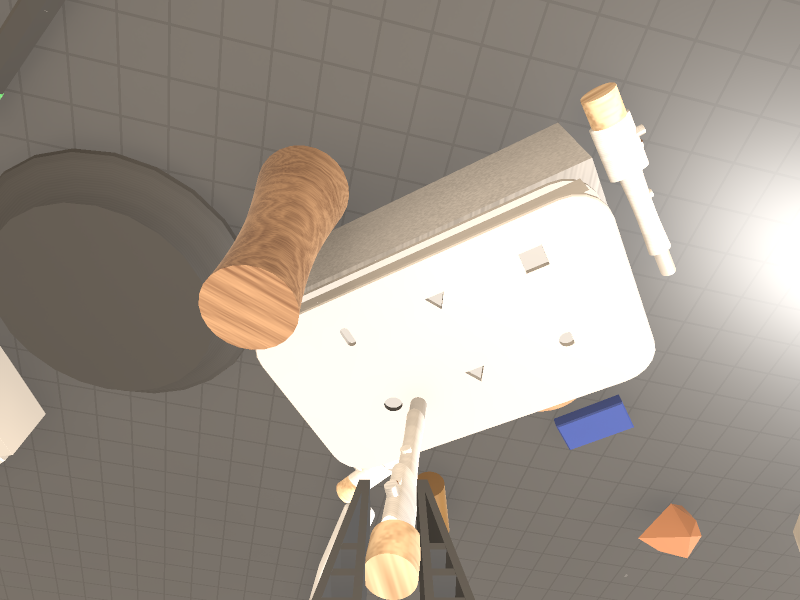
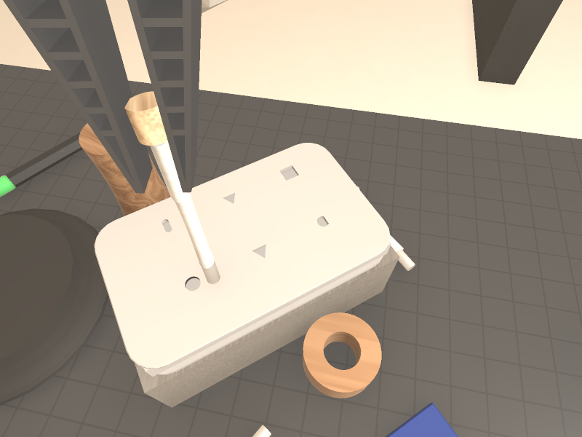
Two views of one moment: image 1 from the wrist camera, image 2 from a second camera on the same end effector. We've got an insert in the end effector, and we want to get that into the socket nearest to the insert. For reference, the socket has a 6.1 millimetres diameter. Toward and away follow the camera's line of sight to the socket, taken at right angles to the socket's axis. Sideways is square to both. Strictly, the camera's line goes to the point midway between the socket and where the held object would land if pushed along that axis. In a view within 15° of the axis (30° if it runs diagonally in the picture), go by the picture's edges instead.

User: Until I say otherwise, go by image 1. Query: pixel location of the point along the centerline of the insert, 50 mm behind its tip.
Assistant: (402, 499)
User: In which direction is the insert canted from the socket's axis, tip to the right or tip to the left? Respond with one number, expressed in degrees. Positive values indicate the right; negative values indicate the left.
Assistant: +6
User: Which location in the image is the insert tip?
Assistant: (418, 404)
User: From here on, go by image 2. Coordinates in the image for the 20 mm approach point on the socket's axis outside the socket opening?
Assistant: (180, 260)
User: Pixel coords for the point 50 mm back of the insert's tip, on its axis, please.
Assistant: (174, 175)
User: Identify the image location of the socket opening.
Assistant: (192, 283)
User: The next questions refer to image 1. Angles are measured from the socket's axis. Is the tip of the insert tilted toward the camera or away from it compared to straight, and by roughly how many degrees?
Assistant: Away from the camera, 15°
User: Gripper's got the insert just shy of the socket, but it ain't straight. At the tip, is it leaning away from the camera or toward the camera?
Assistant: Away
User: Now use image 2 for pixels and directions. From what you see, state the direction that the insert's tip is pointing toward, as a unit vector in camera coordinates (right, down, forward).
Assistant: [0.12, 0.73, 0.68]
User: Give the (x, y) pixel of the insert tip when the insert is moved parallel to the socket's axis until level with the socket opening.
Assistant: (214, 280)
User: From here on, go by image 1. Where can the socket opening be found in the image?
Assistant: (393, 404)
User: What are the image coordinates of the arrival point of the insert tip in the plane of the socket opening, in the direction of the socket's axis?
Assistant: (418, 401)
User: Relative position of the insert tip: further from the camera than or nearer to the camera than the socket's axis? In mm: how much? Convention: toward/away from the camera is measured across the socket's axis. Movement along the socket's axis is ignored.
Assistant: Nearer, 1.2 mm
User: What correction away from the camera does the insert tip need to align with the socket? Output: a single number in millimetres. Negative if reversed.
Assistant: +1.2
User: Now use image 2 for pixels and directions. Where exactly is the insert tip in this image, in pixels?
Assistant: (213, 278)
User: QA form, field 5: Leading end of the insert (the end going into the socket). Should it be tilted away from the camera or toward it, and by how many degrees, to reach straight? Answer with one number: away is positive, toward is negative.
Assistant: 16°
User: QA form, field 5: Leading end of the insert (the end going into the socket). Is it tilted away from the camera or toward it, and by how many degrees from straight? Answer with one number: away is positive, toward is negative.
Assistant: -16°
